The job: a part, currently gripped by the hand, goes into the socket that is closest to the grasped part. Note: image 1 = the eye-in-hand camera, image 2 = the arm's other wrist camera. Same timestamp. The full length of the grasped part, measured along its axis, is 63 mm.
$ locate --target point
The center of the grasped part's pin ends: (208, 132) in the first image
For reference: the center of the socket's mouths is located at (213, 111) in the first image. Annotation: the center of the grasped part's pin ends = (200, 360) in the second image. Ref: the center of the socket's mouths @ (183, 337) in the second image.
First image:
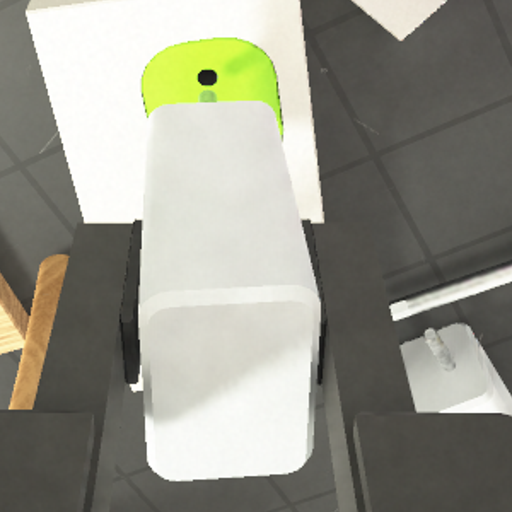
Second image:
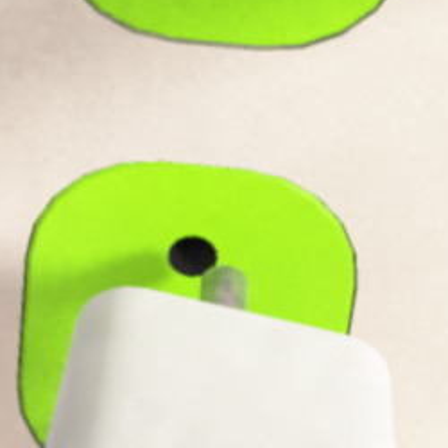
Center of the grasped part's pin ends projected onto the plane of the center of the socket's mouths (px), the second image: (201, 325)
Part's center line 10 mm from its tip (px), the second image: (195, 435)

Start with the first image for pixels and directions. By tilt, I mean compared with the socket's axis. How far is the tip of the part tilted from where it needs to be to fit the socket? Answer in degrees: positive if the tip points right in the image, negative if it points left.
-2°

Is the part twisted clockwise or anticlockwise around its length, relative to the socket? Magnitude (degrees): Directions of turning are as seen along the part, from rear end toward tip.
Clockwise, 8°
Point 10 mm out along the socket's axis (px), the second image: (181, 406)
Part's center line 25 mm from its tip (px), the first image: (215, 210)
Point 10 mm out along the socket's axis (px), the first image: (214, 138)
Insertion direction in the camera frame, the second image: [0.05, -0.42, 0.91]

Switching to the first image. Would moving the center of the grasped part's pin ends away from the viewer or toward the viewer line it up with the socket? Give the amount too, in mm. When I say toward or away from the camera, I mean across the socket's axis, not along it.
Toward, 2 mm

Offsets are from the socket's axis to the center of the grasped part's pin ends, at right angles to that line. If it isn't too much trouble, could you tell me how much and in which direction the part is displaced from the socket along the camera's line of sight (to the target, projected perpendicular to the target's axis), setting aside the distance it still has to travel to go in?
2 mm away from the camera
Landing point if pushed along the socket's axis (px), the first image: (207, 117)

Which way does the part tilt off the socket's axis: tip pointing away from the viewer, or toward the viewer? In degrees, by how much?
Away, 1°
